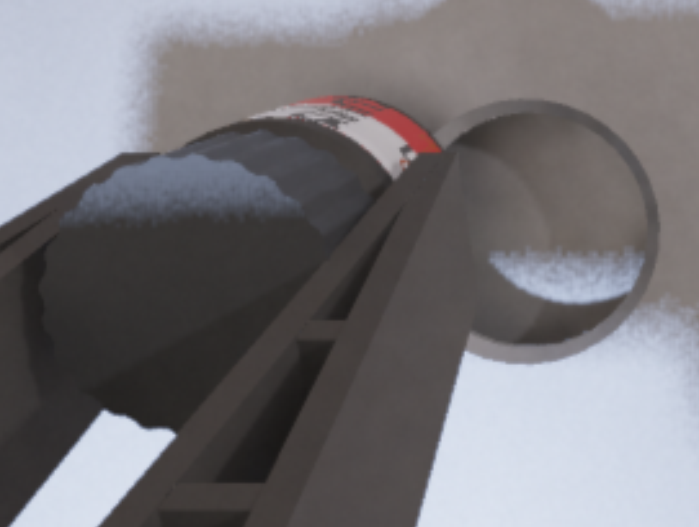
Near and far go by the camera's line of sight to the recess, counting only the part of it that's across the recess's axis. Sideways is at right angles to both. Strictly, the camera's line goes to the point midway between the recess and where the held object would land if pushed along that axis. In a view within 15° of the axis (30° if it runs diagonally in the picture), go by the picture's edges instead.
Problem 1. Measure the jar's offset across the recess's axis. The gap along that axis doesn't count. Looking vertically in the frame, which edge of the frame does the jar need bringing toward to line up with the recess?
The bottom edge
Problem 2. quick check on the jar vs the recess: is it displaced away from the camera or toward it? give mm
away from the camera, 13 mm
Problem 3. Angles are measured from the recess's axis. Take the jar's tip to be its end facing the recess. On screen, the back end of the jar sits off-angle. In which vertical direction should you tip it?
Up
